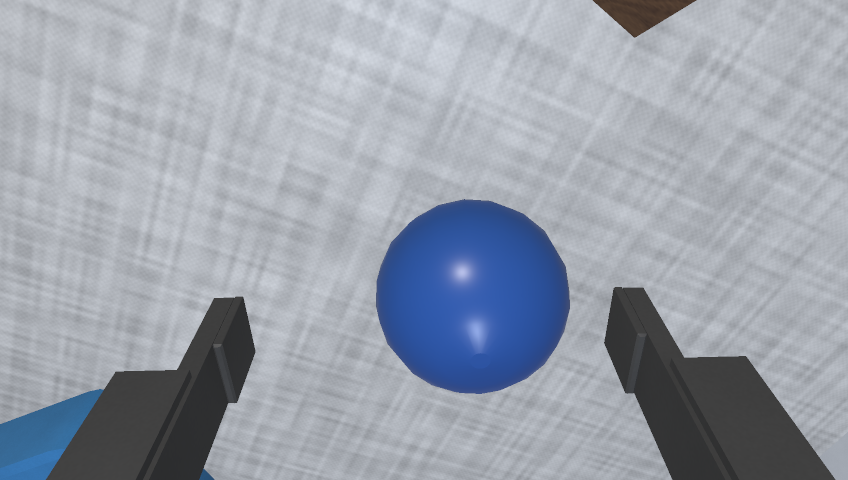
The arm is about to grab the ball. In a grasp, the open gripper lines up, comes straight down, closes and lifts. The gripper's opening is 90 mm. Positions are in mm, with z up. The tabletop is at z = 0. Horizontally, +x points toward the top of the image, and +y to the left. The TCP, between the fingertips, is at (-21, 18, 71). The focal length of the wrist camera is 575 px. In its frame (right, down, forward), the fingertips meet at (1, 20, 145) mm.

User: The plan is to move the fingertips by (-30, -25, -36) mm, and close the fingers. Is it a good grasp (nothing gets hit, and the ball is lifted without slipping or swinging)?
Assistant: Yes

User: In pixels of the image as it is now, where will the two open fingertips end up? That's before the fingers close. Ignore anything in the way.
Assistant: (365, 327) and (636, 320)

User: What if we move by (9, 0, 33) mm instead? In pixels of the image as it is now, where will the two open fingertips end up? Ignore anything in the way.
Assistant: (200, 395) and (664, 384)

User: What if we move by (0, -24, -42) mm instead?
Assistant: (359, 239) and (645, 232)

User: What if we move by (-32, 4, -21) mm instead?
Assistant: (269, 363) and (558, 356)

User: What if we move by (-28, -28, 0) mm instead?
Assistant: (366, 403) and (692, 395)

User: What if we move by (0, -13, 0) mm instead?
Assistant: (302, 324) and (660, 315)

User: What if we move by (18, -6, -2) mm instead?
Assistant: (265, 259) and (643, 249)

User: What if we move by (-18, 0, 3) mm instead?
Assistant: (257, 385) and (600, 376)

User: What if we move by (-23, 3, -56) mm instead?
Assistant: (290, 275) and (543, 269)
